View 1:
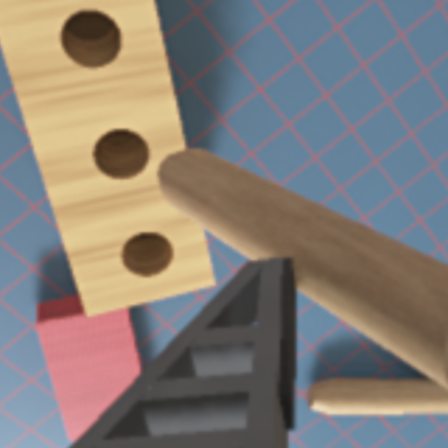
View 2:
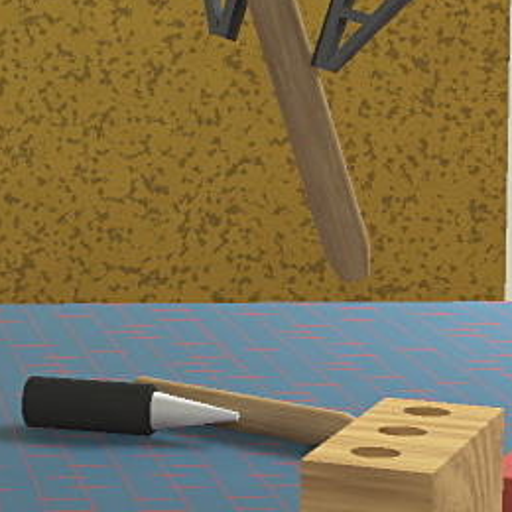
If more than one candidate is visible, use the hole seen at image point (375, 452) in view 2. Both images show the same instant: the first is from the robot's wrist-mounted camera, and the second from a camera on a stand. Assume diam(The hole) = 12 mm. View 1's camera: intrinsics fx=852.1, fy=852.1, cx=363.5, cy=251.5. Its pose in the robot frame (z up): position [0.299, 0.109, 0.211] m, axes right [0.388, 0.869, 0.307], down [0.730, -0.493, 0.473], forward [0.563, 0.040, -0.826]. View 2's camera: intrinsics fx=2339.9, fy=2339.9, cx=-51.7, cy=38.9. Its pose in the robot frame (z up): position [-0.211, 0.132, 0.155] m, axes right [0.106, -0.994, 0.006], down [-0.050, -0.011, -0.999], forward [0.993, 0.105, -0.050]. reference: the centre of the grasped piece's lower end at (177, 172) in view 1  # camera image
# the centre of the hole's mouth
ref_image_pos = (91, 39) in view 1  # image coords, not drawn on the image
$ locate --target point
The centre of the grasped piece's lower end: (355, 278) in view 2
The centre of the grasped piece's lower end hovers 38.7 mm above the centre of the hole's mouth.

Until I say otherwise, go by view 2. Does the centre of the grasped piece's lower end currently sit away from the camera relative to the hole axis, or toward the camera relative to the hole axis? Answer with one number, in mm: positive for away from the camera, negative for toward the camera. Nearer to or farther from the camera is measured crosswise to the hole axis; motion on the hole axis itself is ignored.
17.1

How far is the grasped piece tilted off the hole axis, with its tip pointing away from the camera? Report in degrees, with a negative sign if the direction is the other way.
3

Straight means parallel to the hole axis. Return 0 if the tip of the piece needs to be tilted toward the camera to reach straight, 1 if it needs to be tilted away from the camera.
0

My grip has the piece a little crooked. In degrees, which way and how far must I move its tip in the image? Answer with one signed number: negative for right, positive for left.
17°

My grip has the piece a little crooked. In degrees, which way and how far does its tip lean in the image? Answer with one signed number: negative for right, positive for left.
-17°

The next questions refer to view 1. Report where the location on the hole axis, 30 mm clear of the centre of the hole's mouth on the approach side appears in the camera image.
(99, 85)

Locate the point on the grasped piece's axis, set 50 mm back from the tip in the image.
(317, 251)

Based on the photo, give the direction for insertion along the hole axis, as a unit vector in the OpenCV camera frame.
[-0.31, -0.47, 0.83]

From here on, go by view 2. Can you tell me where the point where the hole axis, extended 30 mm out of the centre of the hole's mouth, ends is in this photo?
(377, 326)

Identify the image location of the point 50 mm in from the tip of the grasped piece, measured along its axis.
(295, 81)

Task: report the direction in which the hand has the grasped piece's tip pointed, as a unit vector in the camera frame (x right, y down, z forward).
[0.30, 0.95, 0.05]

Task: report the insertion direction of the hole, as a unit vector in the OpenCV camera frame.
[-0.01, 1.00, 0.05]

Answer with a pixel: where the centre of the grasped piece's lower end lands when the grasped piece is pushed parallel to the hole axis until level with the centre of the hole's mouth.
(353, 435)

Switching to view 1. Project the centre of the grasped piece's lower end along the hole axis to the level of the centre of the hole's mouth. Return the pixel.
(154, 101)

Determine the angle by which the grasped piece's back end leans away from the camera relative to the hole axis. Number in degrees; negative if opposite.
-8

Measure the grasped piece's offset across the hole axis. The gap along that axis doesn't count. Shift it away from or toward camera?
Toward

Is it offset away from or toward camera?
Away

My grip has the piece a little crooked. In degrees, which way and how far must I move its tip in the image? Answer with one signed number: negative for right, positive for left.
-16°
